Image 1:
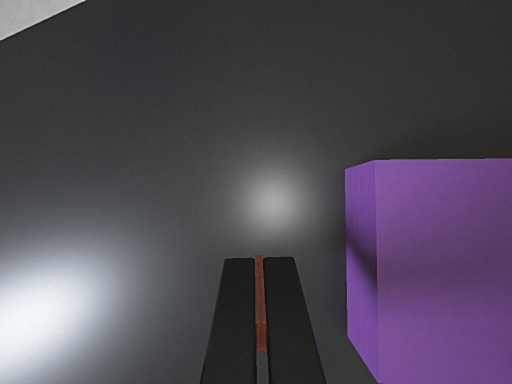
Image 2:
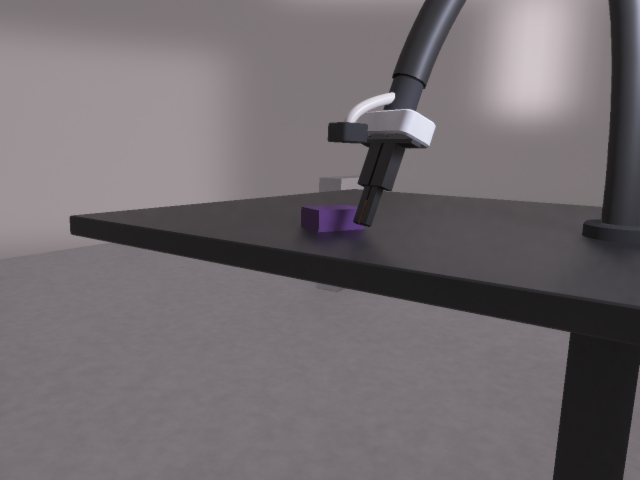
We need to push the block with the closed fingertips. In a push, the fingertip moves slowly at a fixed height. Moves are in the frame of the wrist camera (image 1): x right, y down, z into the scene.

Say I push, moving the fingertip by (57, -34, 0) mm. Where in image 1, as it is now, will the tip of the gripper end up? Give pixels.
(399, 182)

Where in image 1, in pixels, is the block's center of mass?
(419, 259)

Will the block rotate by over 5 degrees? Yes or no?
Yes

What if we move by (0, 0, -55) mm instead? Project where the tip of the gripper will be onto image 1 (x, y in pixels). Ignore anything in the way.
(262, 356)
